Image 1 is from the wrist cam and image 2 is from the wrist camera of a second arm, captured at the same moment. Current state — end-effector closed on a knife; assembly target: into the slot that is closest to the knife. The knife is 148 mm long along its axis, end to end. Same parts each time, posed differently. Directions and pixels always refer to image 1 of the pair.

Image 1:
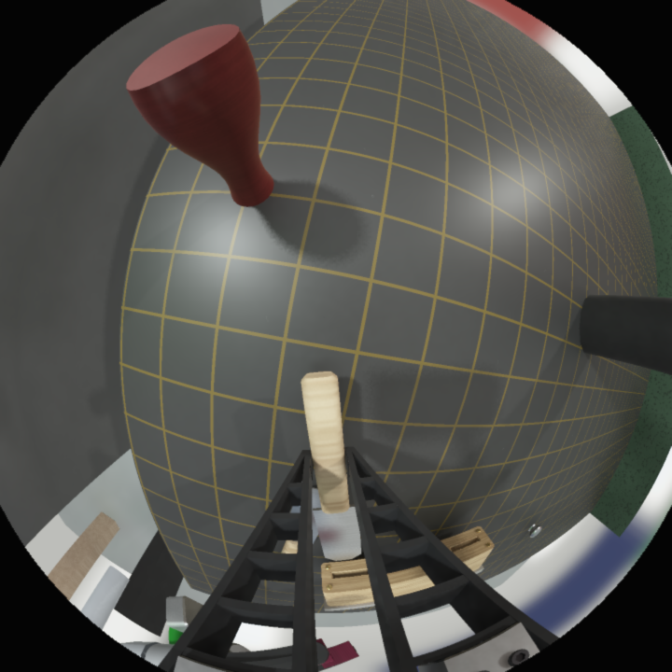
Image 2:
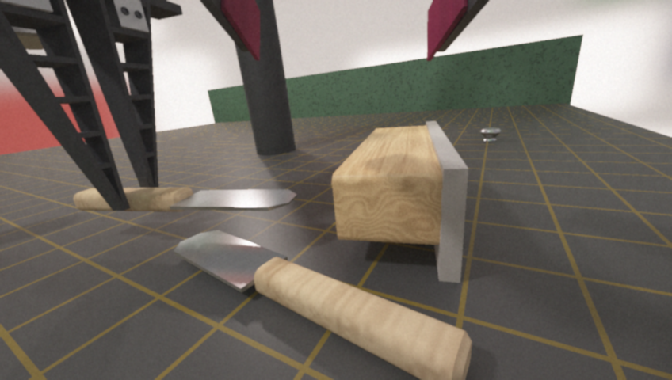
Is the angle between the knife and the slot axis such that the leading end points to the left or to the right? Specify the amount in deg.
right, 1.9 degrees
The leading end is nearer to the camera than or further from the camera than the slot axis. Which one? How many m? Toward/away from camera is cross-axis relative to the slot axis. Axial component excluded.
further, 0.0005 m

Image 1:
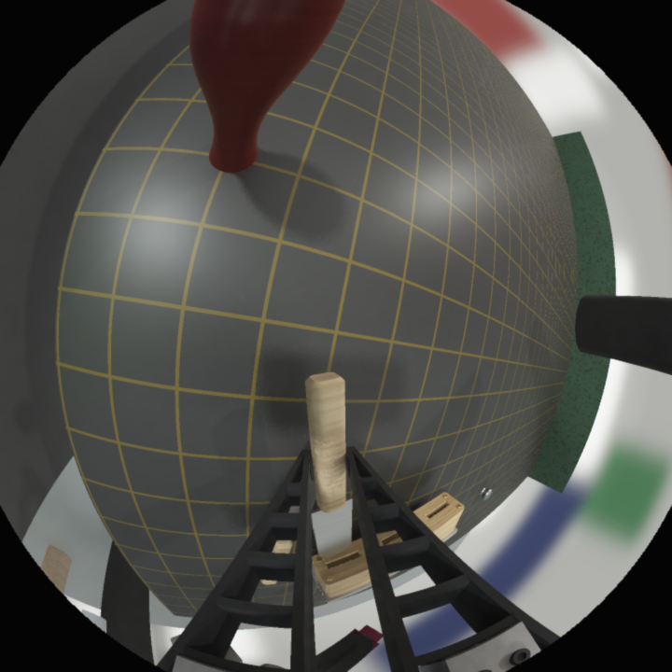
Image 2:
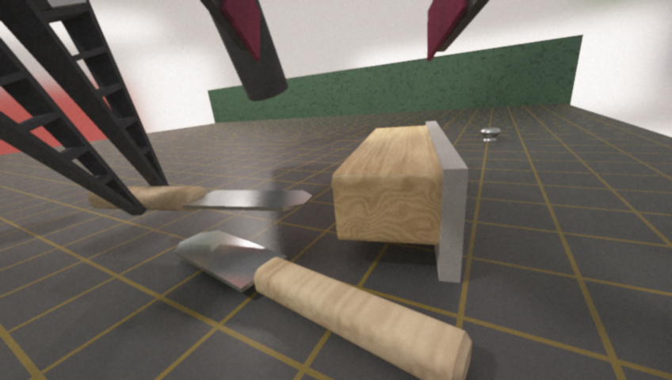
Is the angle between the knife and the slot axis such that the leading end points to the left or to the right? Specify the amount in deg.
0.0 degrees
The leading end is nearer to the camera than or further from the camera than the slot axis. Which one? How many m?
nearer, 0.0025 m

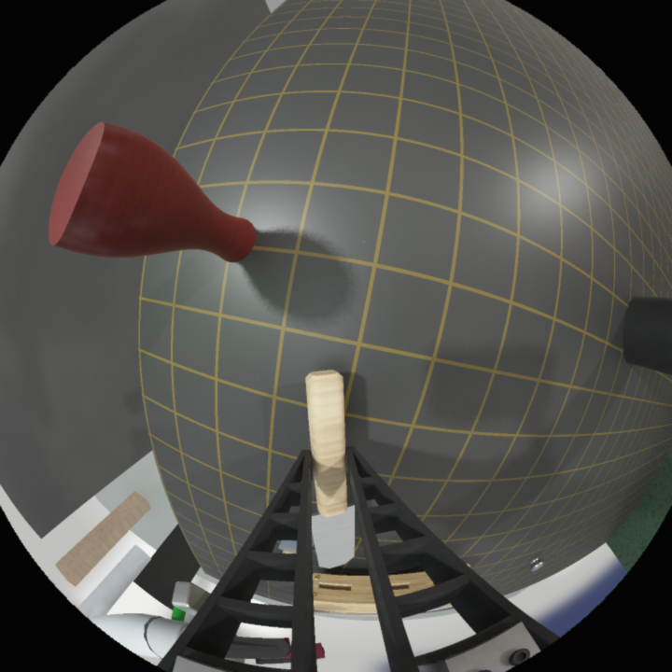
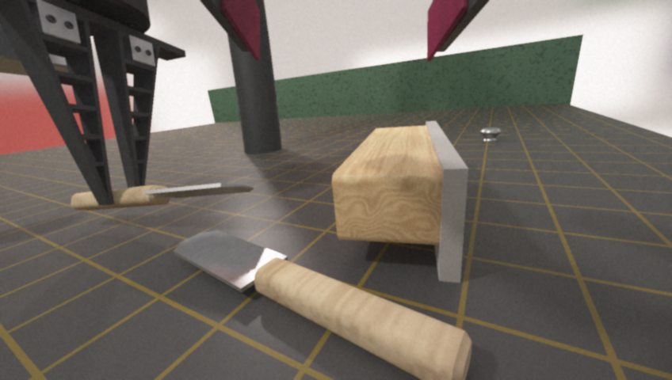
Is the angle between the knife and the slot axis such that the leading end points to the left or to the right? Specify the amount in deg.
left, 1.5 degrees
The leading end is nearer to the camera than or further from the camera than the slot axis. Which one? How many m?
nearer, 0.0041 m

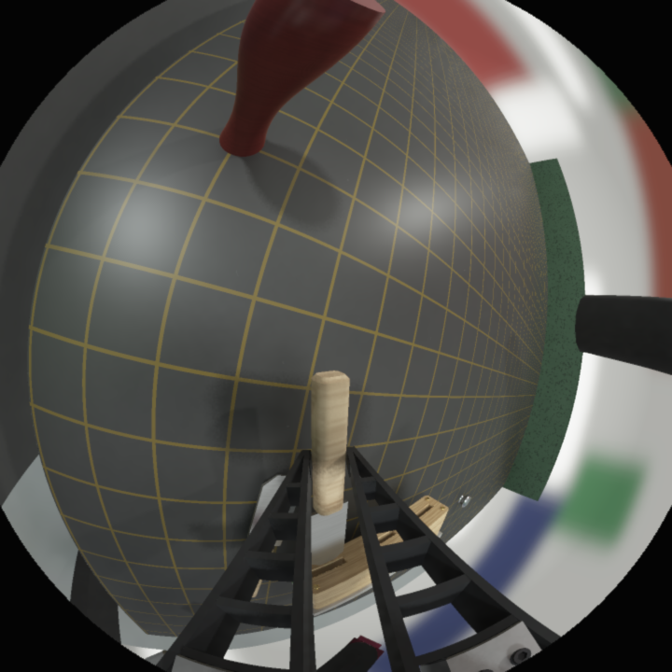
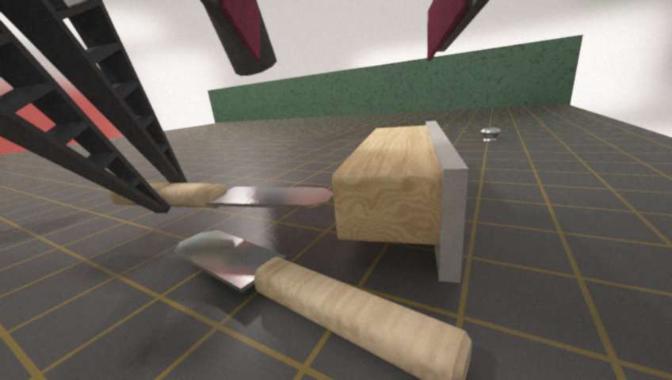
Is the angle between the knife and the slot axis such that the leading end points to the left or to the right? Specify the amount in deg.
left, 0.2 degrees
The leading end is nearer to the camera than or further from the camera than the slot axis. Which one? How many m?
further, 0.0006 m

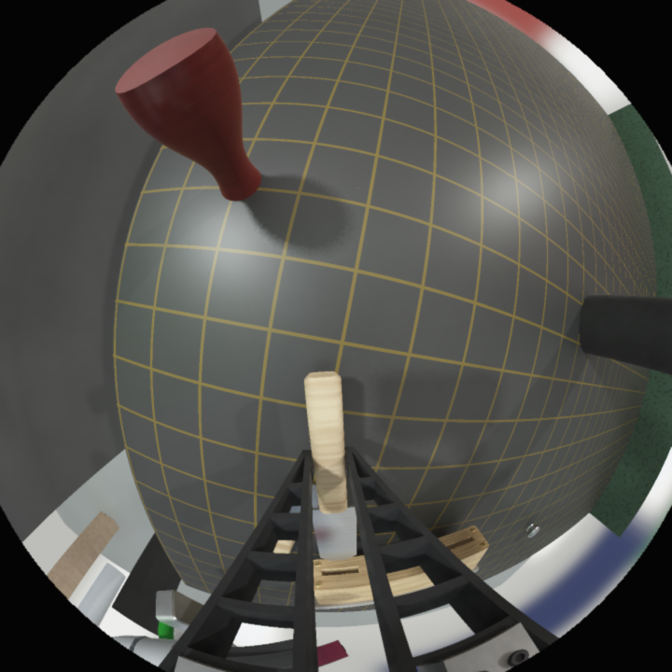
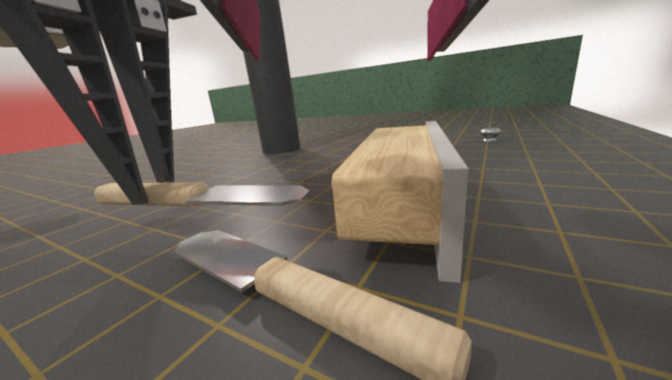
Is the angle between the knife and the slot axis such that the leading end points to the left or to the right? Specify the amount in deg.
0.0 degrees
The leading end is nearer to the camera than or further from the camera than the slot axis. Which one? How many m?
0.0000 m

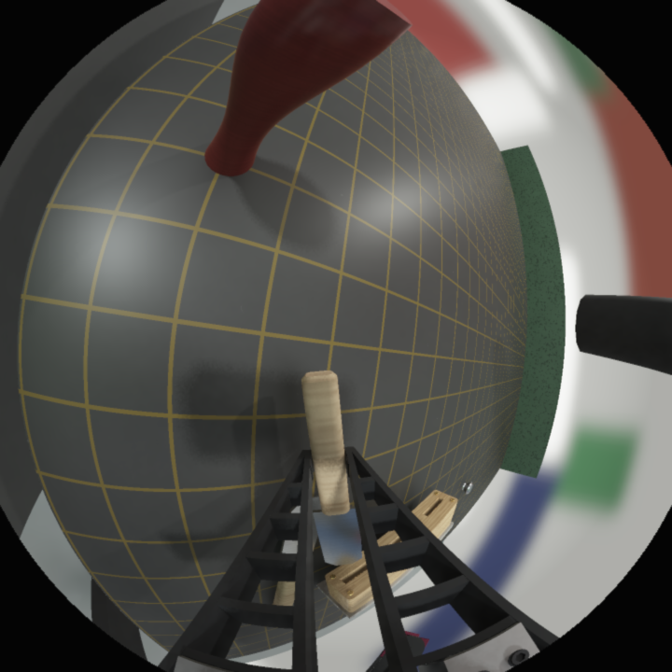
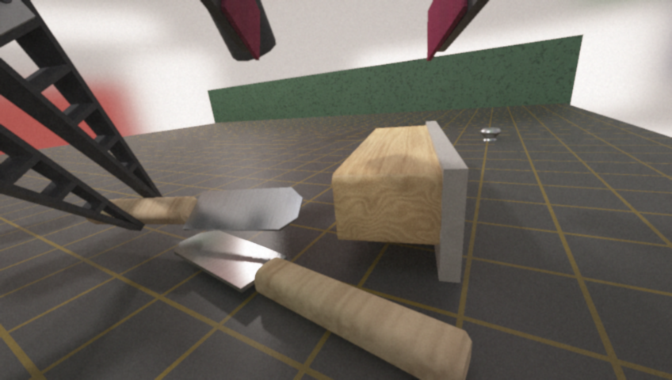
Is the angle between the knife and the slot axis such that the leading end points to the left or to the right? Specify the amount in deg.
right, 1.6 degrees
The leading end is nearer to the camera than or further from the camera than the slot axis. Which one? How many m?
nearer, 0.0029 m
